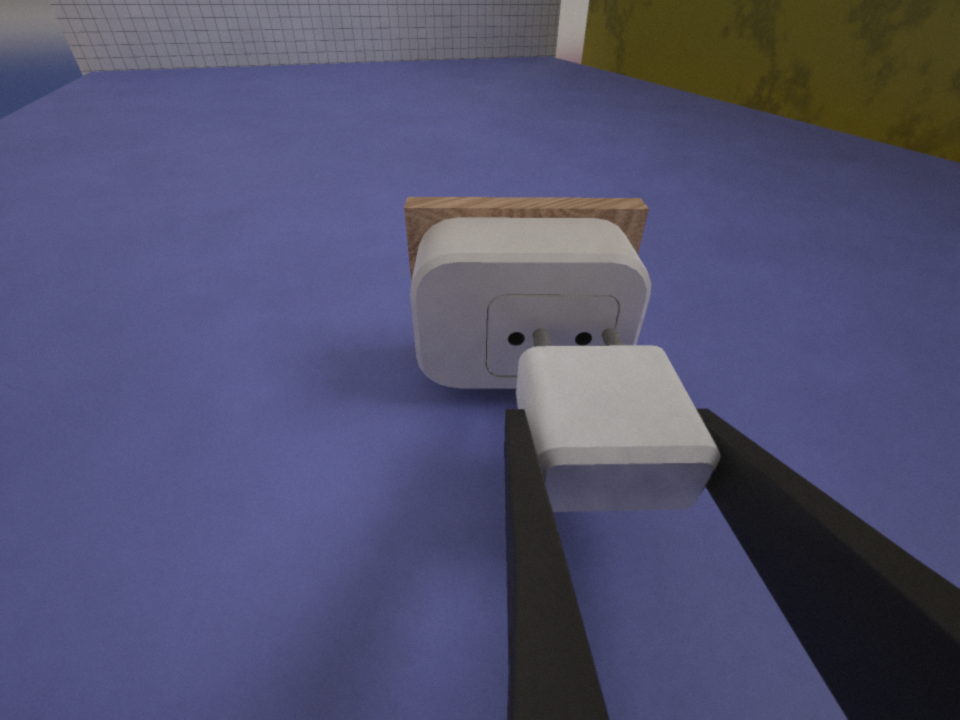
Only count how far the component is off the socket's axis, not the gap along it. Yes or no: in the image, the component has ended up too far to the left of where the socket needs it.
No
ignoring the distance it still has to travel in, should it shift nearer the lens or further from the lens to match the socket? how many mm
further from the lens, 1 mm
